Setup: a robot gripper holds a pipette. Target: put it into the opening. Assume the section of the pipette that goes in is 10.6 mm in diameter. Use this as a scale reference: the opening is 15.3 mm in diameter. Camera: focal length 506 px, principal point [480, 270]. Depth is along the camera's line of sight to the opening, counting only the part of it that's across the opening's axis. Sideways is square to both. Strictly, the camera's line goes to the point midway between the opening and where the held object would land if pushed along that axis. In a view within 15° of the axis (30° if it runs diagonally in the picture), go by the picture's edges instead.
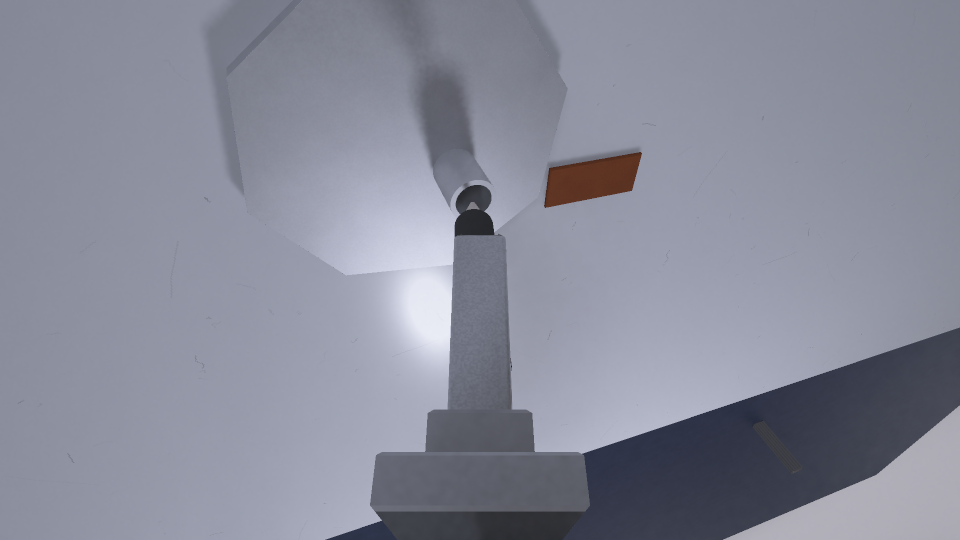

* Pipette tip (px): [472, 204]
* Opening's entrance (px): [473, 201]
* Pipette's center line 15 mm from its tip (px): [473, 221]
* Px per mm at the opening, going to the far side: 1.9
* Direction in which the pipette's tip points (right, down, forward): [-0.04, -0.53, 0.85]
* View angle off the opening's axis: 39°
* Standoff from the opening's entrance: 3.8 mm
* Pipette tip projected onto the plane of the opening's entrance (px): [469, 199]

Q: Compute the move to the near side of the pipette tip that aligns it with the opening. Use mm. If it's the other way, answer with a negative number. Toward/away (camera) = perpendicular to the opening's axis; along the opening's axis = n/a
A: -2.1

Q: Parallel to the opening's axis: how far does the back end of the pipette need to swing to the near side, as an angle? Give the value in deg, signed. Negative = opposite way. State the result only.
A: -18

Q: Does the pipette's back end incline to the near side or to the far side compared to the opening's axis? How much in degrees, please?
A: 18° to the near side

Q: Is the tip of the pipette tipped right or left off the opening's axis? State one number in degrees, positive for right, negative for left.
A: 11

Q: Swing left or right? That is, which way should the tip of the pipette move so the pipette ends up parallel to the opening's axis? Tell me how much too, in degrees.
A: 11° left
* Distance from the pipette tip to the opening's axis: 2.3 mm
